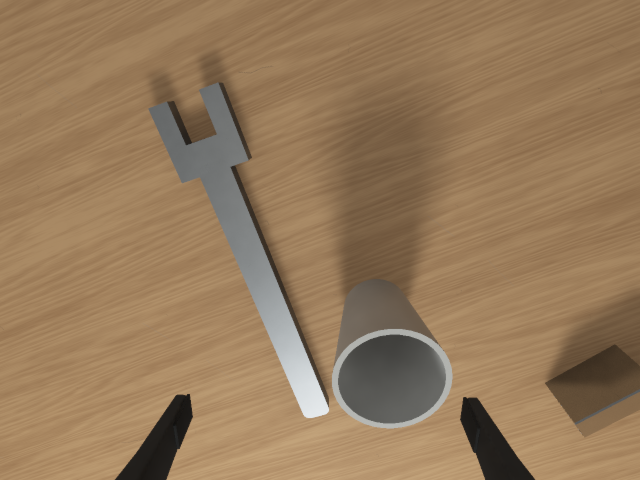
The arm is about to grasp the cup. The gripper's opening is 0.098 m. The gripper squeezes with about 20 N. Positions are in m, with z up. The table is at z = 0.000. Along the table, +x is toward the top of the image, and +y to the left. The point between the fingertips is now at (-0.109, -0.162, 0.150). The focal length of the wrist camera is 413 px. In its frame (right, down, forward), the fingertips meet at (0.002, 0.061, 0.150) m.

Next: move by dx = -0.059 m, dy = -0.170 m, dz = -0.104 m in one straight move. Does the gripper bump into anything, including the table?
Yes.

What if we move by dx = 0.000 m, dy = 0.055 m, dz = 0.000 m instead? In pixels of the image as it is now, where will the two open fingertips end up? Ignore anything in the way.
(42, 403) and (308, 406)

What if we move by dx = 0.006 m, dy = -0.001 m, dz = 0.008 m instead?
(185, 408) and (474, 411)

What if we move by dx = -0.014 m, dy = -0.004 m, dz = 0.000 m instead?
(206, 435) and (468, 438)

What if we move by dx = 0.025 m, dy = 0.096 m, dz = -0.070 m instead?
(40, 264) and (233, 265)

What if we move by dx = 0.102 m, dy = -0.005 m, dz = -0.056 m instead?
(218, 106) and (459, 106)

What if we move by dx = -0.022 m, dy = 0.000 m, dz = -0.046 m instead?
(225, 374) and (426, 376)

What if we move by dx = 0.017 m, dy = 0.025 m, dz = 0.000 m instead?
(116, 365) and (394, 368)

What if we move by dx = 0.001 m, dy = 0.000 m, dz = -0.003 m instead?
(193, 397) and (459, 400)
